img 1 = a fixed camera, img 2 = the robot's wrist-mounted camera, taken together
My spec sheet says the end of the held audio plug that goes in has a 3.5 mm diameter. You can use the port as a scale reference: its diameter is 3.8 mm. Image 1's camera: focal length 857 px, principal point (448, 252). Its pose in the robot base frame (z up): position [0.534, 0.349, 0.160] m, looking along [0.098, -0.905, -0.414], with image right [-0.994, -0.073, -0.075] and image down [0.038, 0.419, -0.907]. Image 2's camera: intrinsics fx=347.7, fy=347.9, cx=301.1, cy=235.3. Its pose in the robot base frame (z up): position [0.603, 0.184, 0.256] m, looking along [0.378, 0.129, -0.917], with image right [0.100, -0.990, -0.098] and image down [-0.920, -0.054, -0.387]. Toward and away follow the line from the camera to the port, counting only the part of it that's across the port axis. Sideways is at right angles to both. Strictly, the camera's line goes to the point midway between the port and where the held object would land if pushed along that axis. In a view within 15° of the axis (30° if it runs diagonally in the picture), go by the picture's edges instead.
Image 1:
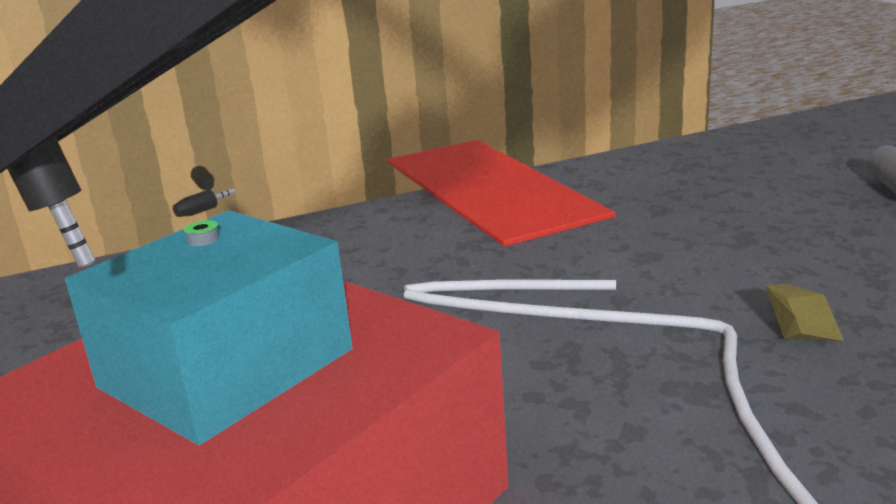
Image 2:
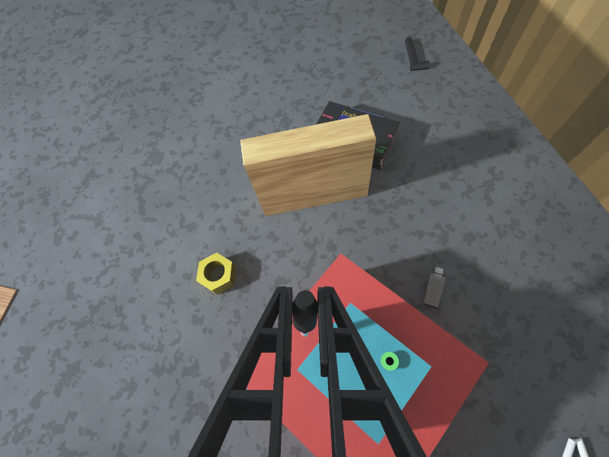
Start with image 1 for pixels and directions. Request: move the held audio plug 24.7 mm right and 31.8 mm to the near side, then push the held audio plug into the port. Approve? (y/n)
No. That move goes the wrong way. Tilt the held audio plug's back end 11° right and 10° to the near side, pivoting on its leading end. Shift the held audio plug 24.7 mm right and 31.8 mm to the far side. Then push it straight in.
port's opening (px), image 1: (200, 227)
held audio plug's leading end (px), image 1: (87, 264)
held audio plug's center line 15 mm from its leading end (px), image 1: (53, 195)
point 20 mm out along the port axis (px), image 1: (184, 148)
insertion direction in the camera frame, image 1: [0.08, 0.91, 0.41]
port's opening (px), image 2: (389, 361)
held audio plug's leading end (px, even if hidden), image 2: (304, 333)
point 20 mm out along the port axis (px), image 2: (396, 358)
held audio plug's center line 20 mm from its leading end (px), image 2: (304, 315)
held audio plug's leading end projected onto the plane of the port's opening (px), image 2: (306, 335)
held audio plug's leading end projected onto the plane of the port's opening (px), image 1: (98, 304)
